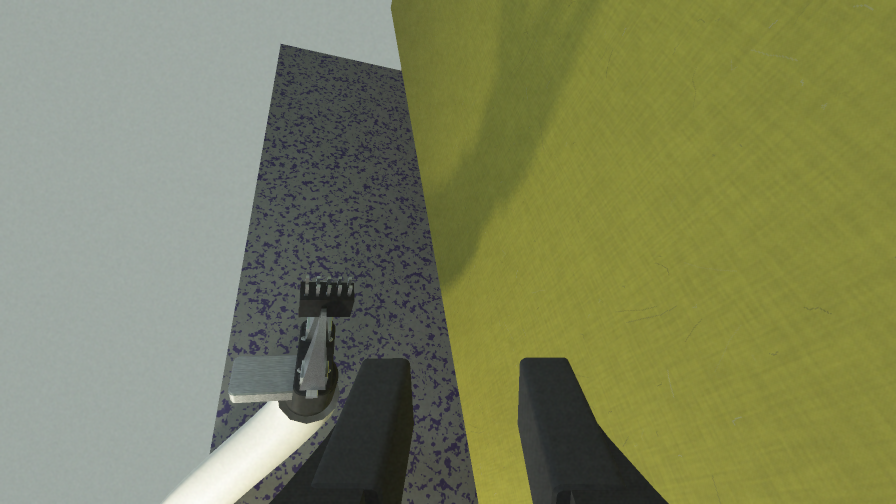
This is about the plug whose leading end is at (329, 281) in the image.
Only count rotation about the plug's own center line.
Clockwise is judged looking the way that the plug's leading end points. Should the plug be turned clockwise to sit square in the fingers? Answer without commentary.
No

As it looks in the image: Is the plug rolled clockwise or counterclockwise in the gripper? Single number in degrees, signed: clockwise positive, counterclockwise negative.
-4

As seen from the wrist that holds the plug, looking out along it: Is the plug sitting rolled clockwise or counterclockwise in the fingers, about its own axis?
Clockwise

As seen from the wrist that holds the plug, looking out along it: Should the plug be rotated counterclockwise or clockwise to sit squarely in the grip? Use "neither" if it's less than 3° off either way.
Counterclockwise
